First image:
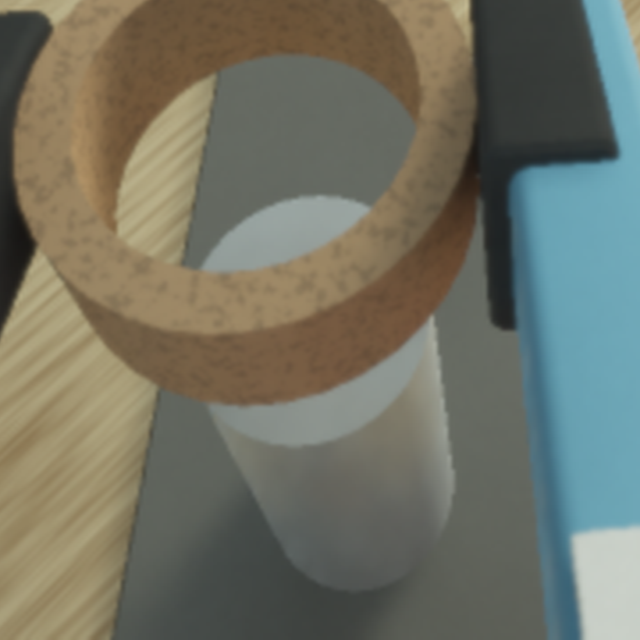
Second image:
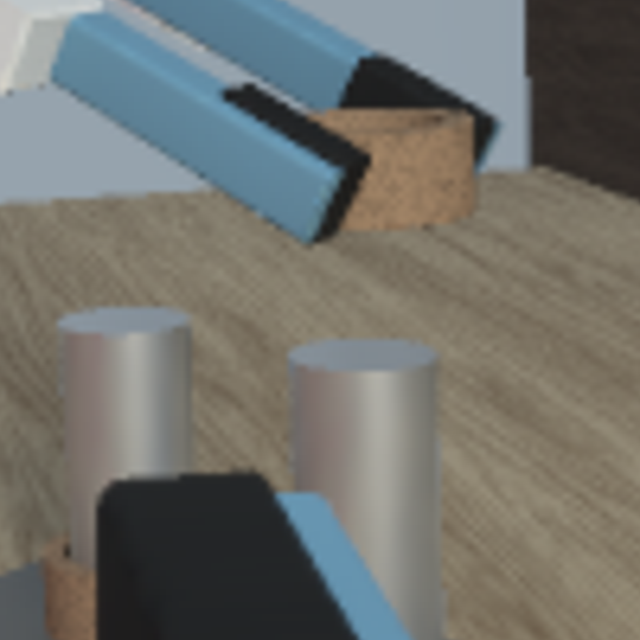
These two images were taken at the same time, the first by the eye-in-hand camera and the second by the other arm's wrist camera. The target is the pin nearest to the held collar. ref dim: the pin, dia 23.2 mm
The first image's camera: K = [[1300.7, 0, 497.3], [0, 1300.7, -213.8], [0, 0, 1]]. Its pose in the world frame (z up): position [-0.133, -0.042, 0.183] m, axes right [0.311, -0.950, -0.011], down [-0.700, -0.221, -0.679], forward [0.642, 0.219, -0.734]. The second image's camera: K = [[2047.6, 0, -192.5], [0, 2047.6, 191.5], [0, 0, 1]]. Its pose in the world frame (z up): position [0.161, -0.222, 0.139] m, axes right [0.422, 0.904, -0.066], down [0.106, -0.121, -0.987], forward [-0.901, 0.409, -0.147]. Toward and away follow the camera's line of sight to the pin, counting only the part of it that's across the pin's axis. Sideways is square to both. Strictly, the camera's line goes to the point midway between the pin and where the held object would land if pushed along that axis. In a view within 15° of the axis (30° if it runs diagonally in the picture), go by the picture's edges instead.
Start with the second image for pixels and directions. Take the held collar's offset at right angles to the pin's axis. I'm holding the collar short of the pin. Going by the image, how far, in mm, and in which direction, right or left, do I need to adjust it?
1.0 mm, left

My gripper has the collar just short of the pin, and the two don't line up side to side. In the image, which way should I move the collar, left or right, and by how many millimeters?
Left, 1.0 mm

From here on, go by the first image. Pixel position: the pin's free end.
(307, 313)

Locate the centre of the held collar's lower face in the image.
(274, 190)

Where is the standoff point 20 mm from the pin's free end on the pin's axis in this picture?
(279, 220)

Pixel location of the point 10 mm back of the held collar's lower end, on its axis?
(256, 131)

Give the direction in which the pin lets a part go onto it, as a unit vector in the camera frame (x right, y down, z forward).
[0.01, 0.68, 0.73]

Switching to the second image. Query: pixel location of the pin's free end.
(362, 354)

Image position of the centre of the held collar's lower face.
(365, 212)

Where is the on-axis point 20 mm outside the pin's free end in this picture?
(359, 232)

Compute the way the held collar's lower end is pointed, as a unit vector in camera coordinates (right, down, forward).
[0.07, 0.99, 0.15]

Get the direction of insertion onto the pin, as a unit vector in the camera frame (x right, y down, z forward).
[0.07, 0.99, 0.15]

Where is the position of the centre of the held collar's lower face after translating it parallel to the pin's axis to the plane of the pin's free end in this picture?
(368, 355)

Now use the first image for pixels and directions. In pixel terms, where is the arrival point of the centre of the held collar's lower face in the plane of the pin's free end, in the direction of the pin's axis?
(308, 301)
